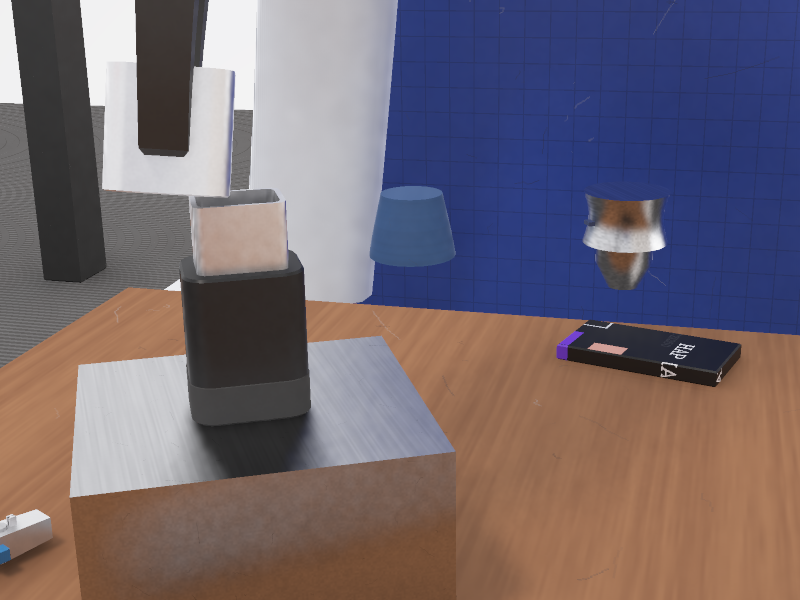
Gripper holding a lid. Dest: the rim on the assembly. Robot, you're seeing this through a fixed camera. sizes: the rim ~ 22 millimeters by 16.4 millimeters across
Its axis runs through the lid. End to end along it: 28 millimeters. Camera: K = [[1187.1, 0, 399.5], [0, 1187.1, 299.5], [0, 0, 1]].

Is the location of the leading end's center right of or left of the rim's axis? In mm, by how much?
left, 15.8 mm
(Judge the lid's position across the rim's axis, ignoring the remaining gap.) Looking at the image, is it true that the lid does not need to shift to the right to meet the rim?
No
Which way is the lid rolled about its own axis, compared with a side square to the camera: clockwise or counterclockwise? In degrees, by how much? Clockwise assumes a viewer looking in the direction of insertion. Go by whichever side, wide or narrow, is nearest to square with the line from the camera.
clockwise, 4°
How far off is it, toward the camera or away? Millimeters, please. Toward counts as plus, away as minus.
+7.4 mm
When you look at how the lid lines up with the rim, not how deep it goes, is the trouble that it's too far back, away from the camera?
No
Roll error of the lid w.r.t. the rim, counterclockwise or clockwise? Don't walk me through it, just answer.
clockwise
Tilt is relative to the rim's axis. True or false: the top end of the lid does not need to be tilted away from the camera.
True
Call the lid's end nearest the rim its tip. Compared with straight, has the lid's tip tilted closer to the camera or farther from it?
Closer to the camera.
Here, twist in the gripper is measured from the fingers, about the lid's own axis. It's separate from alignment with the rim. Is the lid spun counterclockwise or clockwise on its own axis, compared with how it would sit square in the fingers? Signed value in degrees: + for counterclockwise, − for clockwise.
0
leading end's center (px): (167,193)
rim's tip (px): (236,197)
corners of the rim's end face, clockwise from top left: (187,193), (277,187), (287,202), (192,209)
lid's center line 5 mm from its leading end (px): (168,171)
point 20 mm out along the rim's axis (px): (231,114)
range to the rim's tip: 28.7 cm
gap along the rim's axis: 3.7 mm
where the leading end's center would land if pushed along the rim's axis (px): (169,208)
